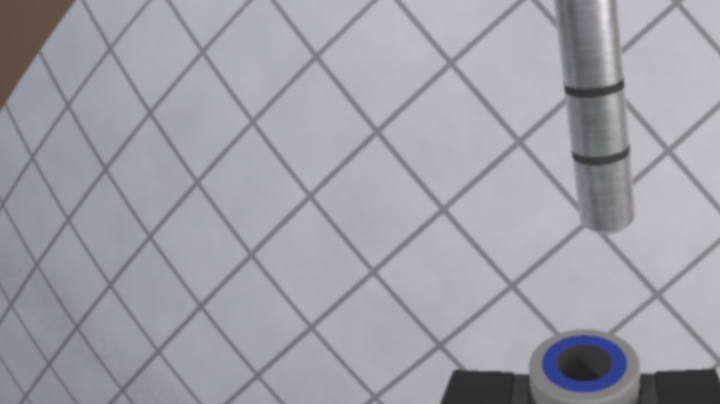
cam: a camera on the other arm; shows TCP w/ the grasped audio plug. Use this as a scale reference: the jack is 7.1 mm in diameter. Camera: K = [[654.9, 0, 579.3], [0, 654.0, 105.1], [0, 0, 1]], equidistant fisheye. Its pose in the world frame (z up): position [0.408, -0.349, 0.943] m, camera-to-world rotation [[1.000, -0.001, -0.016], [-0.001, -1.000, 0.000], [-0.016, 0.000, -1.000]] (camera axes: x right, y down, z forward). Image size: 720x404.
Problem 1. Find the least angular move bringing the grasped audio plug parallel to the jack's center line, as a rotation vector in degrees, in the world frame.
[2, 2, -5]
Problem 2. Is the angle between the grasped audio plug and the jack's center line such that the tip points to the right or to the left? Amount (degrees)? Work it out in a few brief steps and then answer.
Tip at (608, 224)
20 mm back along its center line: (591, 55)
If it were straight, that would be at (610, 56)
The difference has a component of 19.3 px to the left
At about 9.72 px/mm, that's 19.3 / 9.72 = 2.0 mm
Its back end leans asin(2.0 / 20) = 6° that way, so its tip points to the right
Answer: 6° right
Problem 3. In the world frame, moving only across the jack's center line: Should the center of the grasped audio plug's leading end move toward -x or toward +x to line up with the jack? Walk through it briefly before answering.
Move to the right ≈ -2.7 mm, along [1.00, 0.00, 0.01]
Move away from the viewer ≈ -2.8 mm, along [0.01, 0.36, -0.93]
x: -2.7 × 1.0 + -2.8 × 0.01 = -2.7 mm
Answer: -x
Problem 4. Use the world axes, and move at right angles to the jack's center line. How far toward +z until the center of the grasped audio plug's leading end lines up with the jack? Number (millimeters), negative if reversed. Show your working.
Move to the right ≈ -2.7 mm, along [1.00, 0.00, 0.01]
Move away from the viewer ≈ -2.8 mm, along [0.01, 0.36, -0.93]
z: -2.7 × 0.01 + -2.8 × -0.93 = 2.6 mm
Answer: 2.6
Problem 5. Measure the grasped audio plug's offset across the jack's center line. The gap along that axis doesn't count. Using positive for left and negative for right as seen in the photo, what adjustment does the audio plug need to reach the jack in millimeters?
+2.7 mm
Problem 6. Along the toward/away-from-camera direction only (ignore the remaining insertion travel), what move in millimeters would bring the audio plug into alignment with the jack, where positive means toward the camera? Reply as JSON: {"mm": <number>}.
{"mm": 2.8}
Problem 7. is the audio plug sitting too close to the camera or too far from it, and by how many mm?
too far from the camera, 2.8 mm
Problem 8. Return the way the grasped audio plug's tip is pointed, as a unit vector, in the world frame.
[0.10, -0.94, -0.33]
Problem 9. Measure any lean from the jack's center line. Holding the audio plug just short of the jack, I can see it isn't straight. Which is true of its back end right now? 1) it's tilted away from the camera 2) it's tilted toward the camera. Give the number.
1
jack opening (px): (584, 362)
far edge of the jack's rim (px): (585, 344)
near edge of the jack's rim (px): (583, 382)
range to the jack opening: 8.5 cm
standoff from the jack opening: 19.2 mm
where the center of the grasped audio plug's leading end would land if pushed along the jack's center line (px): (605, 348)
